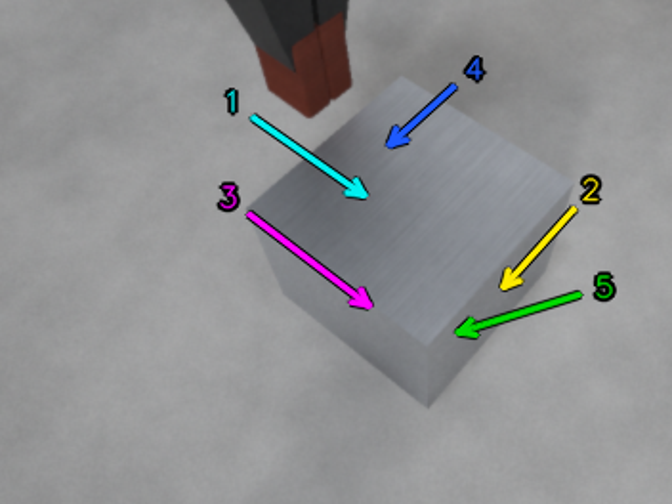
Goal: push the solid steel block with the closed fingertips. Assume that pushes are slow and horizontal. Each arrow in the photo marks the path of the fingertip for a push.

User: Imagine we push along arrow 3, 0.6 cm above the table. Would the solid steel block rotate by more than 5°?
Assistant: Yes
